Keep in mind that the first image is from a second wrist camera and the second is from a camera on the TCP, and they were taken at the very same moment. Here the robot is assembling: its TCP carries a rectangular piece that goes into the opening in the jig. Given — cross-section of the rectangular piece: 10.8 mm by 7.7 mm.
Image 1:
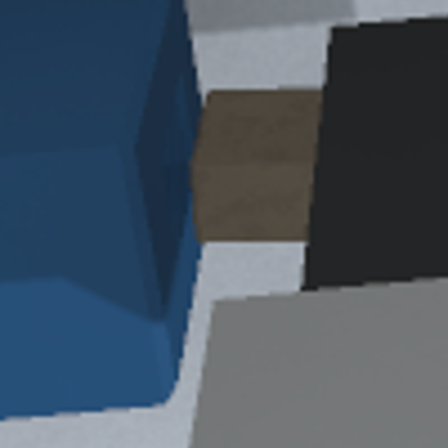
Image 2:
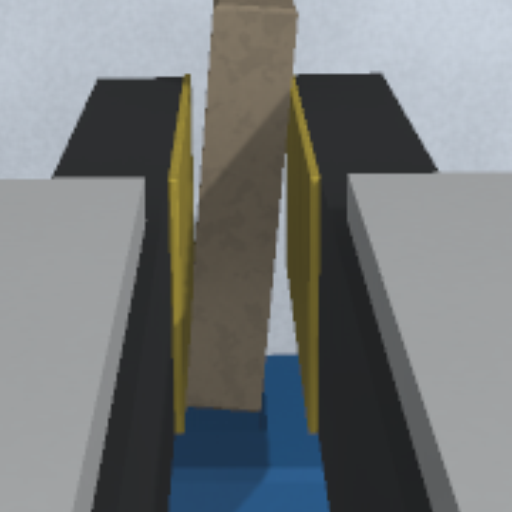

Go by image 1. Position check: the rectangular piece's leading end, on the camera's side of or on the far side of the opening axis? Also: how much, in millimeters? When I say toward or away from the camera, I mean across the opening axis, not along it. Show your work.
Image 1: leading end at (199, 164), opening at (179, 162)
Image 2: leading end at (221, 388), opening at (218, 403)
Let g be the gap along the axis, d the offset away from image 1's camera, and s the offset downward in image 1
s ≈ 0.4 mm
In image 1 it looks 1.7 mm out along the axis: 0.98 g + 0.19 d = 1.7
In image 2 it looks 0.4 mm across the axis (right is positive): 0.59 d + 0.81 s = 0.4
Solving: g = 1.7 mm, d = 0.1 mm
Answer: Far side, 0.1 mm

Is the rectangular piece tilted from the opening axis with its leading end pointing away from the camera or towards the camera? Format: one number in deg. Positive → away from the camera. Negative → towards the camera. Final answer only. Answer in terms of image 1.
-3

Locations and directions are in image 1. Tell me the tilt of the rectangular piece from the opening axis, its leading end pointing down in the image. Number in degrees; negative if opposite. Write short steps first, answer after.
Leading end at (199, 164)
10 mm back along its center line: (314, 162)
If it were straight, that would be at (313, 154)
The difference has a component of 8.9 px down in the image
At about 12.11 px/mm, that's 8.9 / 12.11 = 0.7 mm
Its tail end leans asin(0.7 / 10) = 4° that way, so its leading end points up in the image
Answer: -4

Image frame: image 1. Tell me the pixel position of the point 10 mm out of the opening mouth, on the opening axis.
(294, 151)

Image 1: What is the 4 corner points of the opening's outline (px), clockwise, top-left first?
(181, 80), (195, 162), (178, 248), (162, 161)

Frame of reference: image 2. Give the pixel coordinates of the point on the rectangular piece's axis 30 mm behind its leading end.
(245, 107)

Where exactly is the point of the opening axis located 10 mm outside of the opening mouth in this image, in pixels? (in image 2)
(216, 314)

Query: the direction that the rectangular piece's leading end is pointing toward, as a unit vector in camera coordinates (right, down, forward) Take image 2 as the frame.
[-0.06, 0.95, 0.31]

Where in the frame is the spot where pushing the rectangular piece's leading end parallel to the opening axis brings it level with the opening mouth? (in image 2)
(222, 403)

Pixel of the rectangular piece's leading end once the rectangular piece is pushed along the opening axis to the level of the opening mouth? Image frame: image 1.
(180, 166)

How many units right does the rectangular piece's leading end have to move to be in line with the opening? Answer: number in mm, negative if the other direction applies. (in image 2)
-0.4
